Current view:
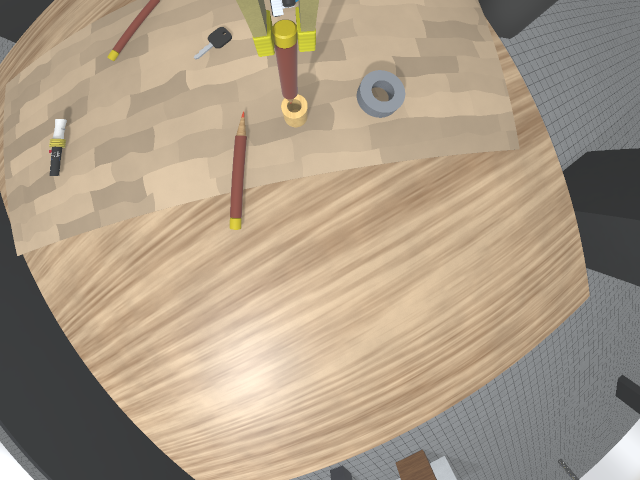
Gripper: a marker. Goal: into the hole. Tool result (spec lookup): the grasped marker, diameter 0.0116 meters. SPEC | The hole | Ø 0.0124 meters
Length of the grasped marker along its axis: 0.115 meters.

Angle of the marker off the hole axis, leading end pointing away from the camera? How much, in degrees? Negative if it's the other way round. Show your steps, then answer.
Leading end at (290, 102)
50 mm back along its center line: (288, 79)
If it were straight, that would be at (286, 81)
The difference has a component of 1.4 px away from the camera
At about 1.35 px/mm, that's 1.4 / 1.35 = 1.0 mm
Its back end leans asin(1.0 / 50) = 1° that way, so its leading end points toward the camera
Final answer: -1
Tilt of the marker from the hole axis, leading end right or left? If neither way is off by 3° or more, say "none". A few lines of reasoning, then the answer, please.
Leading end at (290, 102)
50 mm back along its center line: (288, 79)
If it were straight, that would be at (286, 81)
The difference has a component of 2.1 px right
At about 1.53 px/mm, that's 2.1 / 1.53 = 1.4 mm
Its back end leans asin(1.4 / 50) = 2° that way, so its leading end points left
Final answer: none
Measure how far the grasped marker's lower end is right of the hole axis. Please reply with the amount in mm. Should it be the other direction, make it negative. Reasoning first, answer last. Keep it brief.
Leading end at (290, 102), hole at (294, 105)
Gap along the axis ≈ 10.7 mm
Pushed straight in, it lands at (291, 106)
Its miss has a component of 3.0 px left
Scale that way ≈ 1.18 px/mm
Offset = 3.0 / 1.18 = 2.5 mm
Final answer: -2.5
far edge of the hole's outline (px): (293, 99)
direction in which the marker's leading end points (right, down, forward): [-0.08, -0.15, 0.99]
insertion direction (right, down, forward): [-0.06, -0.17, 0.98]
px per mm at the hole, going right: 1.2
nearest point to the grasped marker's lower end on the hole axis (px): (293, 102)
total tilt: 2°
